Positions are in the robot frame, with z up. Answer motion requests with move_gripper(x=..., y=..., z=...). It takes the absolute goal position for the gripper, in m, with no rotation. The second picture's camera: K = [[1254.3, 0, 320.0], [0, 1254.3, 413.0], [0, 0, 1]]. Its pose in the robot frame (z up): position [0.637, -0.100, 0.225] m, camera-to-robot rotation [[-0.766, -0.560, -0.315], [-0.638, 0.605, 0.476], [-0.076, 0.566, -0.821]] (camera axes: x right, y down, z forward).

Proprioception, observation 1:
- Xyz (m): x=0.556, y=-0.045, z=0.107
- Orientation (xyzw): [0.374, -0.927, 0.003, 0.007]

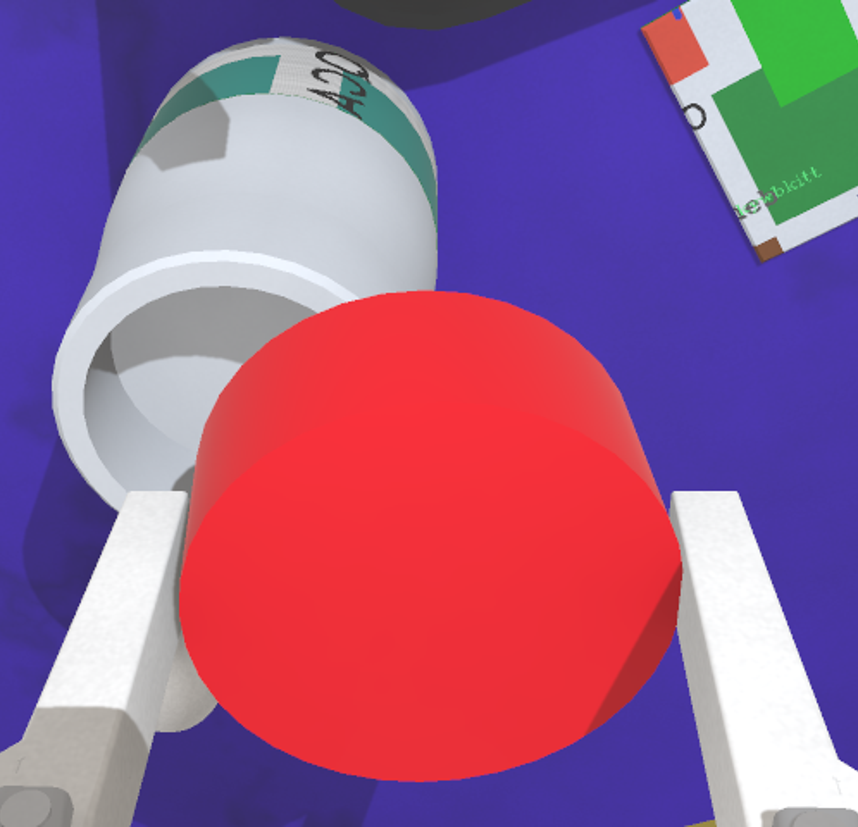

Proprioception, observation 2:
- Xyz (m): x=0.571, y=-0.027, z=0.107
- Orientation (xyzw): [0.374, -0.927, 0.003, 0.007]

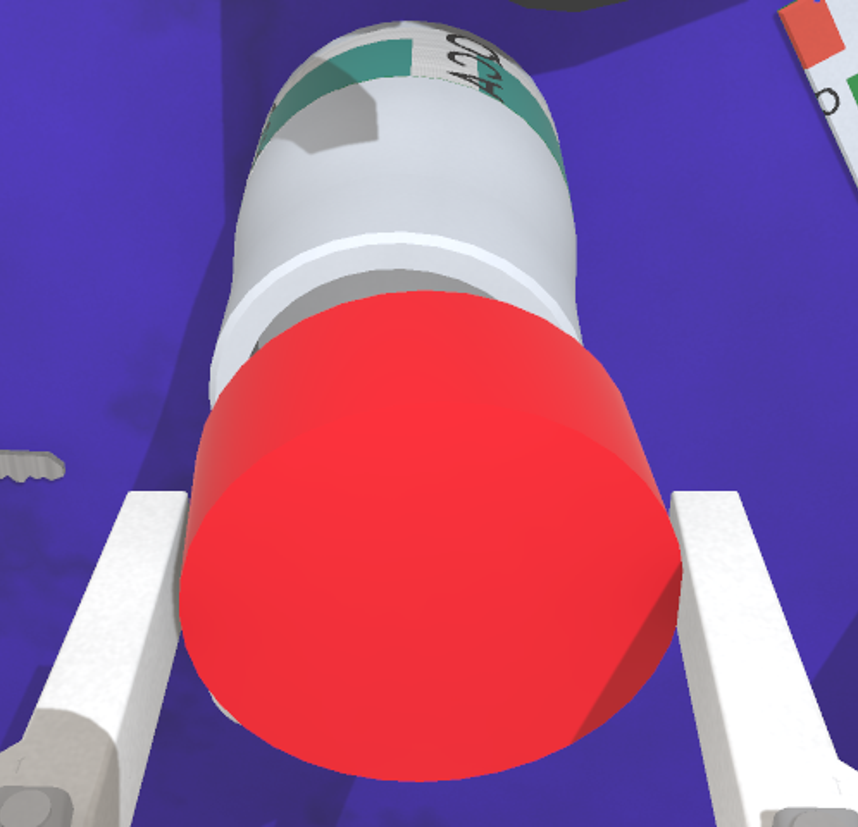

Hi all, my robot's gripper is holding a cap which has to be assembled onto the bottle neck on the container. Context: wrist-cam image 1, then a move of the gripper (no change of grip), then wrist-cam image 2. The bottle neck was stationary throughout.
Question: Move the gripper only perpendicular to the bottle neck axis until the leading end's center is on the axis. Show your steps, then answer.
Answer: Now at x=0.571, y=-0.027, z=0.107
Move by x=0.003, y=0.001, z=0.000
x: 0.571 + 0.003 = 0.574
y: -0.027 + 0.001 = -0.026
z: 0.107 + 0.000 = 0.107
=> move_gripper(x=0.574, y=-0.026, z=0.107)

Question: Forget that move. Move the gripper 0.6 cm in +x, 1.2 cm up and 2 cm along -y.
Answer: move_gripper(x=0.577, y=-0.047, z=0.119)

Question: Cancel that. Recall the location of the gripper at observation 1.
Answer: x=0.556, y=-0.045, z=0.107
